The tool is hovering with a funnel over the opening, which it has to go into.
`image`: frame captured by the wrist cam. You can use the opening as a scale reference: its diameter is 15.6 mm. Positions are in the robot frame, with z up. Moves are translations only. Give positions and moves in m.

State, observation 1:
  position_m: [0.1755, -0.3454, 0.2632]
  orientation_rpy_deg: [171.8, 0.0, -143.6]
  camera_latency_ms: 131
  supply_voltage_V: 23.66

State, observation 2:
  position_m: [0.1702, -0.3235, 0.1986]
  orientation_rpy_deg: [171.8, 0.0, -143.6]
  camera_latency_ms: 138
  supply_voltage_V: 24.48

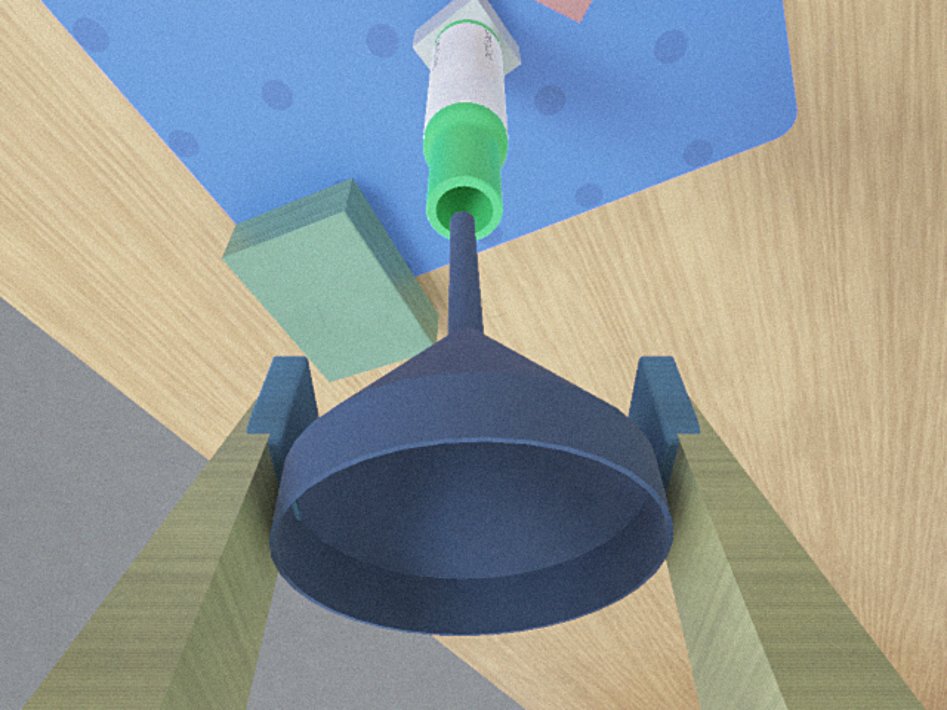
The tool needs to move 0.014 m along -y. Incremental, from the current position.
[0.0000, -0.0140, 0.0000]
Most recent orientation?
[171.8, 0.0, -143.6]
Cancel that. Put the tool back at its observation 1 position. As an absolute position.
[0.1755, -0.3454, 0.2632]
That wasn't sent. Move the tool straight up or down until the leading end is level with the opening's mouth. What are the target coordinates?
[0.1702, -0.3235, 0.1724]
